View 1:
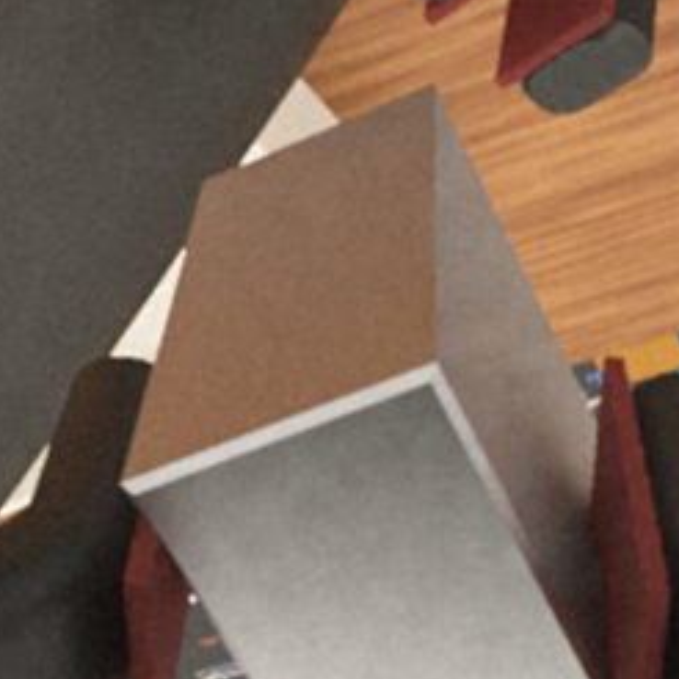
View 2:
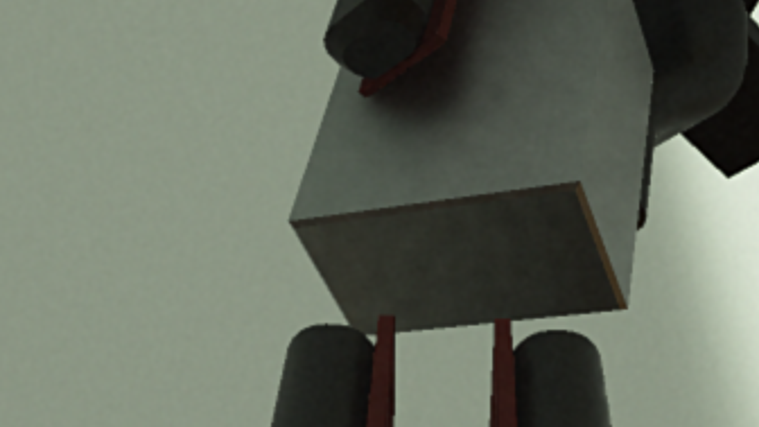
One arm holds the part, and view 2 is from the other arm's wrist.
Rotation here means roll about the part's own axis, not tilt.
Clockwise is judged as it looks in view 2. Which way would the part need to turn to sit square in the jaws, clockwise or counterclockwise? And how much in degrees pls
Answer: counterclockwise, 26.0°
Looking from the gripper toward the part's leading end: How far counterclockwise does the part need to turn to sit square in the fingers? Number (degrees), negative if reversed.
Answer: -26.0
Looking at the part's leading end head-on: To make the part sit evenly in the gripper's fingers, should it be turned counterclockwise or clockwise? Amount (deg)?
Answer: counterclockwise, 26.0°
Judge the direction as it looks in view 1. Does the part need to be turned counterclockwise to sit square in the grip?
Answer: no
